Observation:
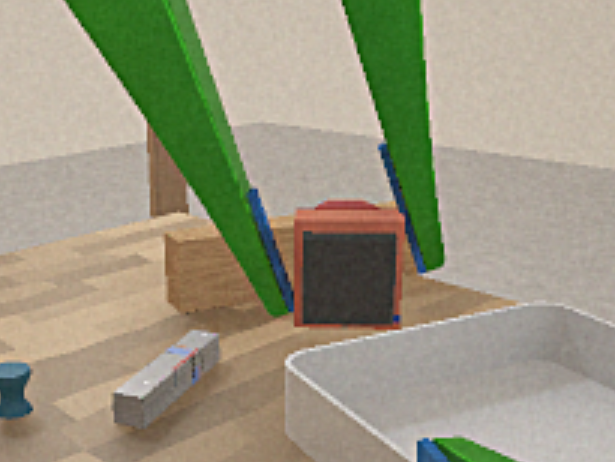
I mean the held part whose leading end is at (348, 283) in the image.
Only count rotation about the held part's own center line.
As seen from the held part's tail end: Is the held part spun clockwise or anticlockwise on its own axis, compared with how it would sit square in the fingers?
Anticlockwise
